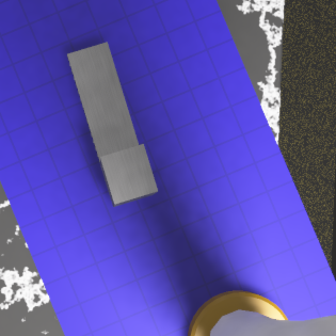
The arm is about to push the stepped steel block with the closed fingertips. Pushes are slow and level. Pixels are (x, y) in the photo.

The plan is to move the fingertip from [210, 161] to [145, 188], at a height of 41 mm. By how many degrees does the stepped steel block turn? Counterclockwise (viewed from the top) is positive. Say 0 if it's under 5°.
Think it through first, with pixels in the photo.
In the photo, it goes mostly left.
The center of mass is at [118, 147].
The push's line passes below the center of mass.
Pushing left, below the center of mass, turns it clockwise.
Answer: -13
